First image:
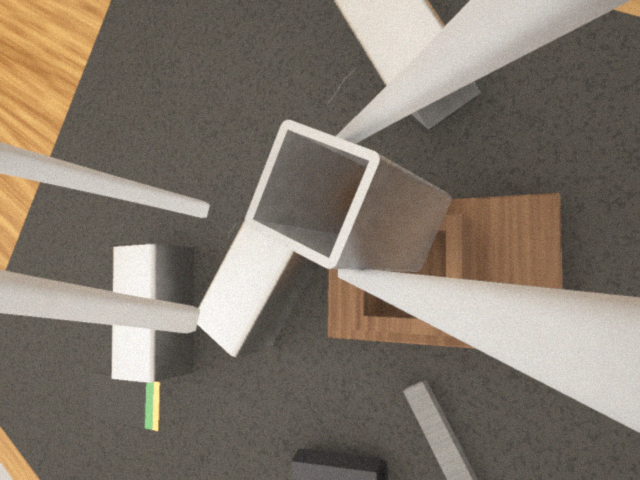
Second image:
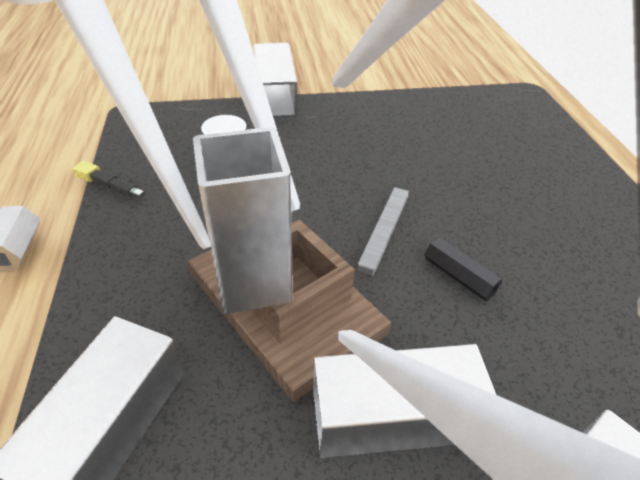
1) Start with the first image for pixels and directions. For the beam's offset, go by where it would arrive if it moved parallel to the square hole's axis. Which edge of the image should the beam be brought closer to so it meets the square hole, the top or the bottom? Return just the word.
bottom

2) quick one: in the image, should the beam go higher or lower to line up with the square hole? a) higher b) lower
b

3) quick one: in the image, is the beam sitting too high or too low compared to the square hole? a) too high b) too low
a

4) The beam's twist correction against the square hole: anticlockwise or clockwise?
The twist correction is anticlockwise.

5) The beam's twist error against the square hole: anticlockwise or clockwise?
The twist error is clockwise.

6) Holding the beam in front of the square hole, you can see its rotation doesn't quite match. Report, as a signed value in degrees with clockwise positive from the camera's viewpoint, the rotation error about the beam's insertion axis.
+25 degrees

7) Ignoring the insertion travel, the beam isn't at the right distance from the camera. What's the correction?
Bring it closer to the camera.

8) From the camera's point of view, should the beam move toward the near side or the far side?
Toward the near side.

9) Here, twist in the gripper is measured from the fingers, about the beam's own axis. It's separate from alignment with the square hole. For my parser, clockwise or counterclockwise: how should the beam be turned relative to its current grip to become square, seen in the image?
counterclockwise

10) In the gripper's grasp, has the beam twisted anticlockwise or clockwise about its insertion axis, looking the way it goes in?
Clockwise
